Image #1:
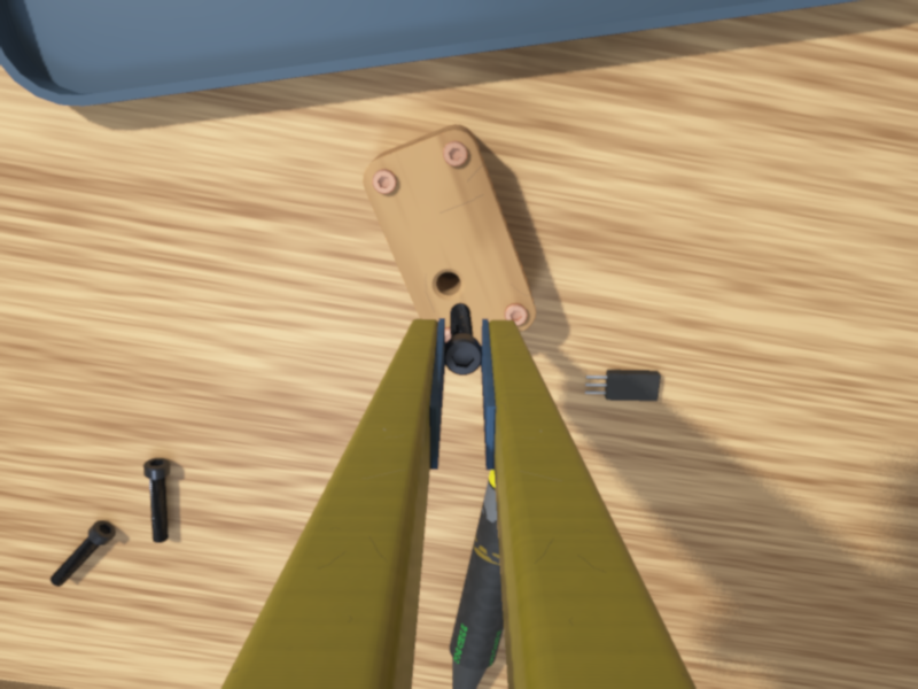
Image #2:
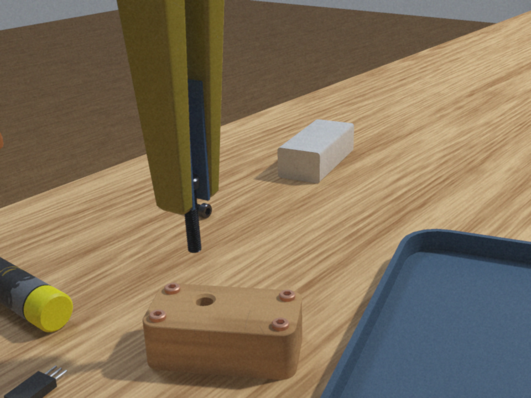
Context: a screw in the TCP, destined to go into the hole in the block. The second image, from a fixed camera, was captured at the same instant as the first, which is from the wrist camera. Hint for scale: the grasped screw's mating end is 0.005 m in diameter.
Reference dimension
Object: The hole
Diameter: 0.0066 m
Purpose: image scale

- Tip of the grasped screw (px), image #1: (460, 312)
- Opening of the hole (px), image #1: (448, 284)
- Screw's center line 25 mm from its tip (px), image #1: (462, 352)
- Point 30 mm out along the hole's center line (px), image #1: (445, 322)
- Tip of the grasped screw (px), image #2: (194, 250)
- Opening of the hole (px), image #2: (204, 299)
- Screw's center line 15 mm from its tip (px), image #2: (191, 212)
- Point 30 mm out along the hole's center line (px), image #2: (199, 227)
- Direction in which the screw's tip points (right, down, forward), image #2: [0.04, 0.90, 0.43]
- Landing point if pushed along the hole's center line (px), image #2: (198, 303)
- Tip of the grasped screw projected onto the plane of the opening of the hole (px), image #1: (461, 285)

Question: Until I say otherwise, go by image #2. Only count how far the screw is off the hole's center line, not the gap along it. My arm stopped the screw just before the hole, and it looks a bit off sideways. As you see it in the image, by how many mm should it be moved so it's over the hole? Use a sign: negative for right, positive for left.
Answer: -2.1 mm

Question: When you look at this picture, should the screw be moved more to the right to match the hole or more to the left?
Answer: right

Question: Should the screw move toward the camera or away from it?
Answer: away

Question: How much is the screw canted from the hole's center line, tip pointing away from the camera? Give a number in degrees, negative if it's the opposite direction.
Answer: 1.2
